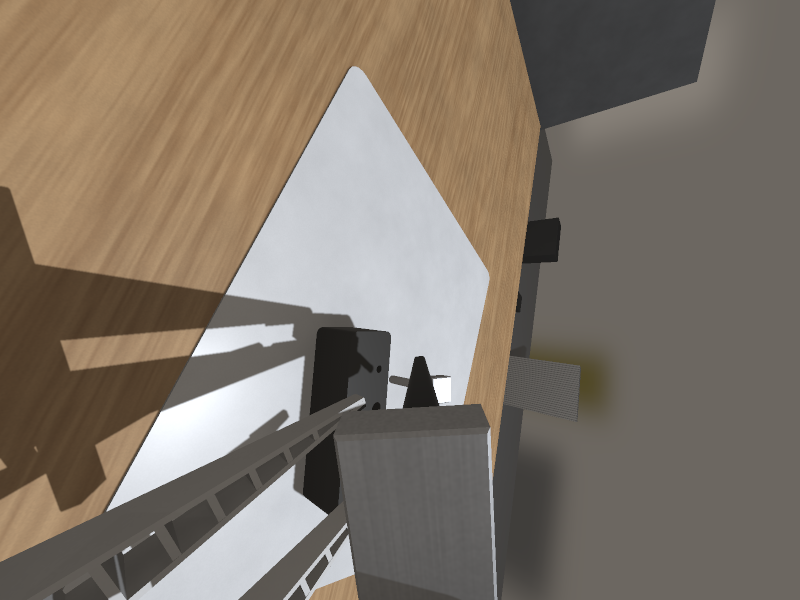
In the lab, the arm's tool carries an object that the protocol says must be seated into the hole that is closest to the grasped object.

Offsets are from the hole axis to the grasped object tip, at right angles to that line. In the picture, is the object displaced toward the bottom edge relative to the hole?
Yes
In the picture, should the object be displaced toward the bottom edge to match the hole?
No
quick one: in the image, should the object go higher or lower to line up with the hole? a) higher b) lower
a
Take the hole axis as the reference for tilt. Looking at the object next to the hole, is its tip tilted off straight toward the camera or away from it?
Its tip is tilted off away from the camera.
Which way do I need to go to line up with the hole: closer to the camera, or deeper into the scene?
Deeper into the scene.
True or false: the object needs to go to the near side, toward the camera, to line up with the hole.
False
